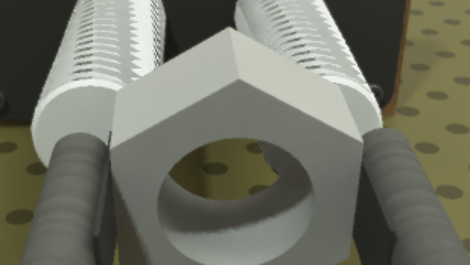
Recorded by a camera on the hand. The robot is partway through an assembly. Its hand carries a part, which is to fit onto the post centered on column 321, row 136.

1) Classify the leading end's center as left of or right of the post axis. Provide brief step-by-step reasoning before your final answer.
Leading end at (227, 143), post at (321, 136)
Gap along the axis ≈ 2.7 mm
Pushed straight on, it lands at (226, 134)
Its miss has a component of 92.5 px left
Scale that way ≈ 6.51 px/mm
Offset = 92.5 / 6.51 = 14.2 mm
Answer: Left
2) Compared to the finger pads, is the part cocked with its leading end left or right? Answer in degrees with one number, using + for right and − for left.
-1
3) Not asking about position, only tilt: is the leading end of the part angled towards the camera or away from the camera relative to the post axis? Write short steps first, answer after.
Leading end at (227, 143)
10 mm back along its center line: (232, 178)
If it were straight, that would be at (230, 176)
The difference has a component of 2.4 px away from the camera
At about 6.18 px/mm, that's 2.4 / 6.18 = 0.4 mm
Its back end leans asin(0.4 / 10) = 2° that way, so its leading end points towards the camera
Answer: Towards
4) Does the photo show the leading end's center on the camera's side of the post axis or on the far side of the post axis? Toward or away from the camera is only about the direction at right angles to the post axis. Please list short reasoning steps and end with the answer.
Leading end at (227, 143), post at (321, 136)
Gap along the axis ≈ 2.7 mm
Pushed straight on, it lands at (226, 134)
Its miss has a component of 23.2 px towards the camera
Scale that way ≈ 5.73 px/mm
Offset = 23.2 / 5.73 = 4.0 mm
Answer: Camera's side
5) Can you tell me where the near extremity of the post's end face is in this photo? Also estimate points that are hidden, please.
(311, 83)
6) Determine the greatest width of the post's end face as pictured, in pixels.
118 px
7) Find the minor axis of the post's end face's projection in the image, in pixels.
102 px
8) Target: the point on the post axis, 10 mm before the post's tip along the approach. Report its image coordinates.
(332, 168)
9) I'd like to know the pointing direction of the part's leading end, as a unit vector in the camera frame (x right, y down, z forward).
[-0.04, -0.55, 0.83]
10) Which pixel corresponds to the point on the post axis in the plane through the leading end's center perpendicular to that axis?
(324, 144)
